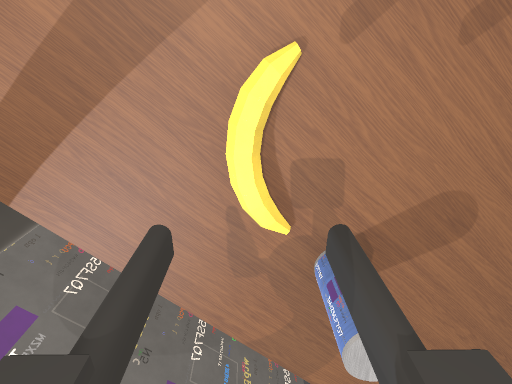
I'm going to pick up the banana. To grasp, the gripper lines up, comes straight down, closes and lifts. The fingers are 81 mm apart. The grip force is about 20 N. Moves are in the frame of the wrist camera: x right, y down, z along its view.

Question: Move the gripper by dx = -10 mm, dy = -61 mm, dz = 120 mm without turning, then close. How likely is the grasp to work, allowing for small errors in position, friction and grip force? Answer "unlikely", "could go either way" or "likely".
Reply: could go either way
